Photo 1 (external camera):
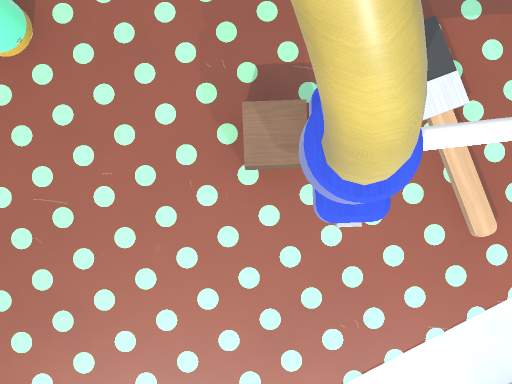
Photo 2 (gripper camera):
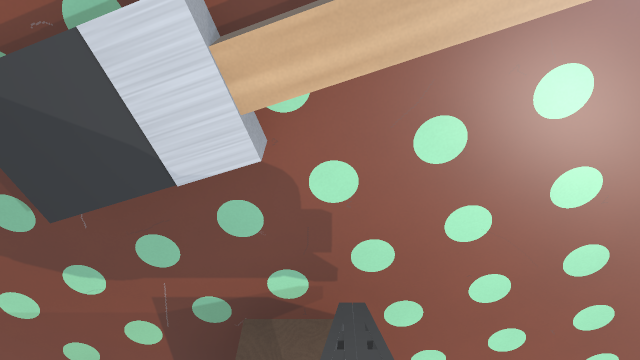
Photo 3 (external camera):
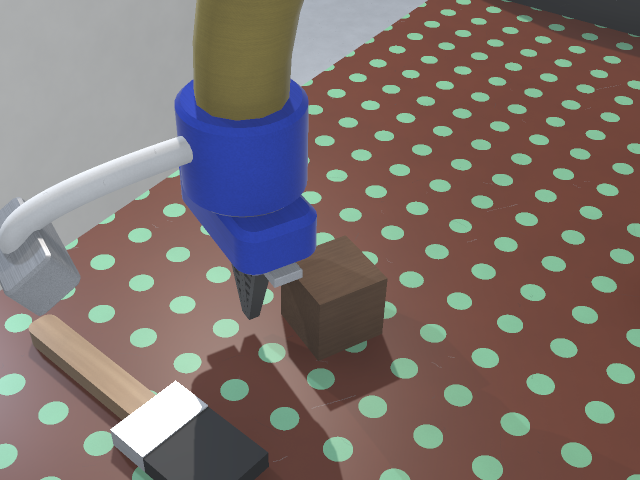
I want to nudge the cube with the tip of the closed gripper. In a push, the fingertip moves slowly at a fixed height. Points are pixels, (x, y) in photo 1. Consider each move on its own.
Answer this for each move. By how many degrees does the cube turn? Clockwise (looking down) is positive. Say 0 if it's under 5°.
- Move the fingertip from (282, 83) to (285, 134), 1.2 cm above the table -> 19
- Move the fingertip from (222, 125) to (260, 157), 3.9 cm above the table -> -25
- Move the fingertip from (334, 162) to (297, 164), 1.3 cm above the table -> 6
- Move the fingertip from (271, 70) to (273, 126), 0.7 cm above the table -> 0
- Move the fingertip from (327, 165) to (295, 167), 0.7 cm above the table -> 8
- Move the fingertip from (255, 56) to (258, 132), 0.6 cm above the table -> -29
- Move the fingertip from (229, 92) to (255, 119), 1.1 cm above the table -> 0
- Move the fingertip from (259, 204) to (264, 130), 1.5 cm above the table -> 29
